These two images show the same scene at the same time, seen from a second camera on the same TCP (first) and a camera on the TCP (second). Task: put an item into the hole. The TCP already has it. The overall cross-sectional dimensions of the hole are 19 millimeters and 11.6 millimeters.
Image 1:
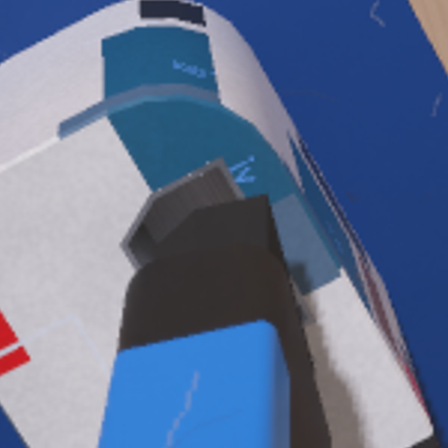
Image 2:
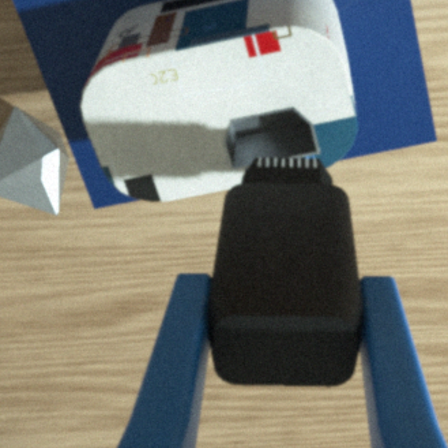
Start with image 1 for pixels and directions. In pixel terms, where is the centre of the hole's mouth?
x=211, y=270

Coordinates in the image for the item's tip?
x=232, y=294

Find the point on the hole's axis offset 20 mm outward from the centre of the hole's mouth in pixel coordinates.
x=227, y=378

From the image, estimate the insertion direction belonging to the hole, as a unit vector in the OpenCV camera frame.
[-0.09, -0.24, 0.97]

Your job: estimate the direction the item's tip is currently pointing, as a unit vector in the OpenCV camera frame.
[0.01, -0.28, 0.96]

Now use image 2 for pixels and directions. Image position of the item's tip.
x=287, y=181

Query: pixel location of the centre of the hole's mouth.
x=268, y=137

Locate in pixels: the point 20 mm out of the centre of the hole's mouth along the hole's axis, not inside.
x=267, y=194

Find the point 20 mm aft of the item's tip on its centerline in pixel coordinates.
x=286, y=238

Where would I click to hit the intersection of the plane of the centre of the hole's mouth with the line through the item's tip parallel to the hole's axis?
x=286, y=145

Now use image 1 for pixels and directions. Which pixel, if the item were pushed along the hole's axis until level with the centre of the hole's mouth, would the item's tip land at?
x=221, y=229

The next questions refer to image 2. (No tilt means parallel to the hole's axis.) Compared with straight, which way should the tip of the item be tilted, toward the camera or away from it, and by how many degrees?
Toward the camera, 6°

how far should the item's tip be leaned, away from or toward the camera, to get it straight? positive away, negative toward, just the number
-6°

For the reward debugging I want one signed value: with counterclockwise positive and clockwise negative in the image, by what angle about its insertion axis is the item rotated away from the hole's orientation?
-14°

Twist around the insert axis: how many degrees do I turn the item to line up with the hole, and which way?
14°, counterclockwise

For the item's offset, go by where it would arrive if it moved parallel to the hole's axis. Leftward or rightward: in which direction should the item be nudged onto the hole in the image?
Leftward

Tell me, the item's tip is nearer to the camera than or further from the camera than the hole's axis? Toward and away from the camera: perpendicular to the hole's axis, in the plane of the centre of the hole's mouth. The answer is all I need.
Further

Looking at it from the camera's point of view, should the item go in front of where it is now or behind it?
front

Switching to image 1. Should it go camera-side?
No.

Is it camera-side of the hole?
Yes.

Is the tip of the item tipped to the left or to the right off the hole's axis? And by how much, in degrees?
6° right

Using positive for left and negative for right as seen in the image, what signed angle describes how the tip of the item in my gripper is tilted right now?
-6°
